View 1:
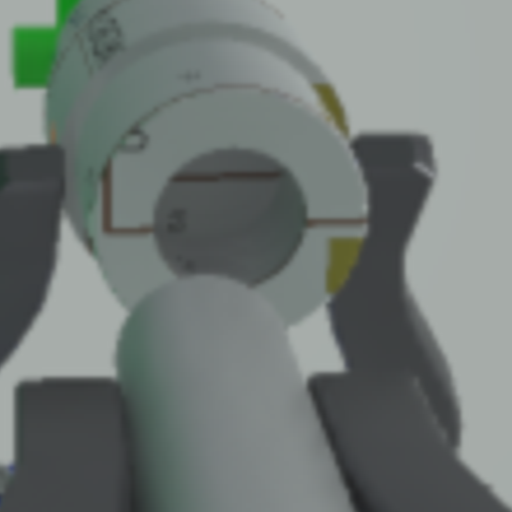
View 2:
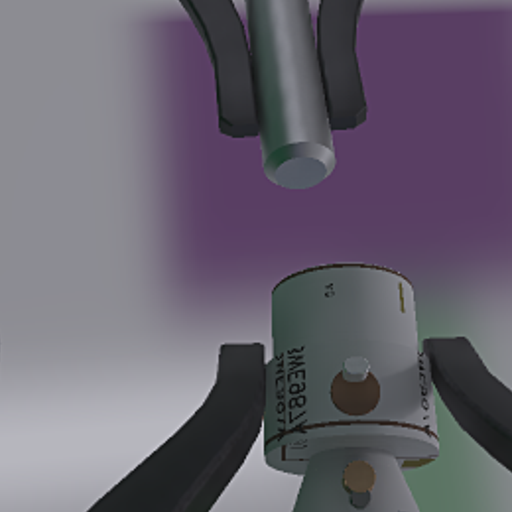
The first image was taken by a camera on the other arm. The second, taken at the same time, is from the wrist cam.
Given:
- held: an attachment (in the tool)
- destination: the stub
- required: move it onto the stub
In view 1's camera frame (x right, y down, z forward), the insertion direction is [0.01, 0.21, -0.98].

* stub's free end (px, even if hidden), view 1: (200, 351)
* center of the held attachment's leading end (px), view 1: (230, 220)
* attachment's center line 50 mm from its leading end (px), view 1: (156, 52)
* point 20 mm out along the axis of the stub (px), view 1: (182, 278)
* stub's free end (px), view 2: (300, 173)
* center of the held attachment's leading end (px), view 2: (341, 292)
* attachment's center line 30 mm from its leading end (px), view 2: (351, 457)
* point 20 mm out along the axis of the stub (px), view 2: (313, 260)
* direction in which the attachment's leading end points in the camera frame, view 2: [-0.02, -0.89, 0.46]
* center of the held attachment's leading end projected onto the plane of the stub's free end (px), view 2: (324, 183)
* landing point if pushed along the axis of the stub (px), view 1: (259, 303)

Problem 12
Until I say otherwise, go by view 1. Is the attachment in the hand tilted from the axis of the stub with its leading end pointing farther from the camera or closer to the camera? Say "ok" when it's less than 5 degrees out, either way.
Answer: farther

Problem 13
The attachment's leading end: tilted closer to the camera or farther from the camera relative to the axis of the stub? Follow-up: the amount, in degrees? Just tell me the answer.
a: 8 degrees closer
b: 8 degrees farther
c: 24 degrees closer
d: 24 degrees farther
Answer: b

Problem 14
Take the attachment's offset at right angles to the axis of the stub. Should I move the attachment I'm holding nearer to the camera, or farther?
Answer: I should move it farther.

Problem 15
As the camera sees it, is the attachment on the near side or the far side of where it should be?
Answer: the near side

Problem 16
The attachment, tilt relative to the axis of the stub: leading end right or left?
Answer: right

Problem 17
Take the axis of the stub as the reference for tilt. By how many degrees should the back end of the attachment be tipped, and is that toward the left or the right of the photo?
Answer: 2°, toward the right.
